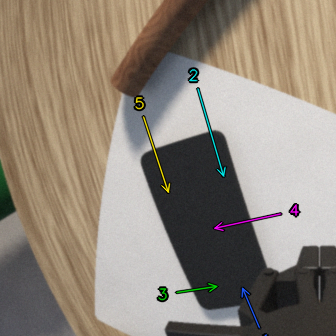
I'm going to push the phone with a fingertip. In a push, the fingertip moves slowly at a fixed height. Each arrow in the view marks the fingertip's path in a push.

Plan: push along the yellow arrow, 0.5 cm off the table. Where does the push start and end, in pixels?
From (143, 116) to (168, 192)

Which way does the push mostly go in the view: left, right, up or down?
down

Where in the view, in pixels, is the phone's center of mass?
(208, 229)

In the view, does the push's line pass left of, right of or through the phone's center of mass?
Left of it

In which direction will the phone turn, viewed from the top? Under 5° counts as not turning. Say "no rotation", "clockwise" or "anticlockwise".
anticlockwise
